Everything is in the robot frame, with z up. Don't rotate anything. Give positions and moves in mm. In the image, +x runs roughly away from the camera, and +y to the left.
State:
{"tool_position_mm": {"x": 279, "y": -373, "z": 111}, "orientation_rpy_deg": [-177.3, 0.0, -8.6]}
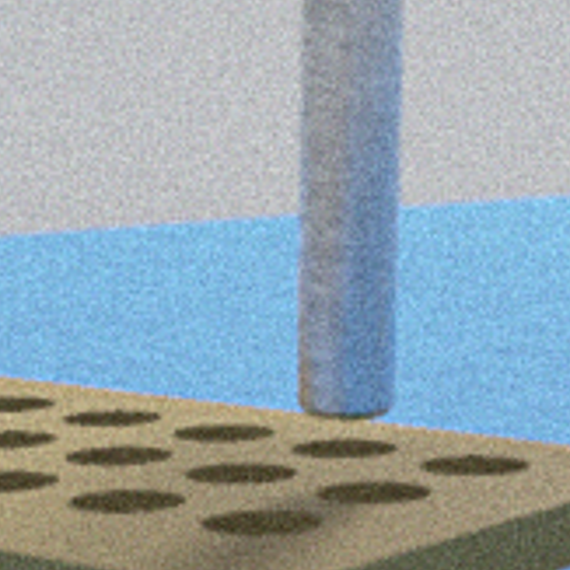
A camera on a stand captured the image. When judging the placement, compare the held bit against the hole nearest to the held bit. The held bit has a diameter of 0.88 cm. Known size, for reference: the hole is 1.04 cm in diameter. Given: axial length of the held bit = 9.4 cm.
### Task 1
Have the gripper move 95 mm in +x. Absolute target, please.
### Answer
{"x": 374, "y": -373, "z": 111}
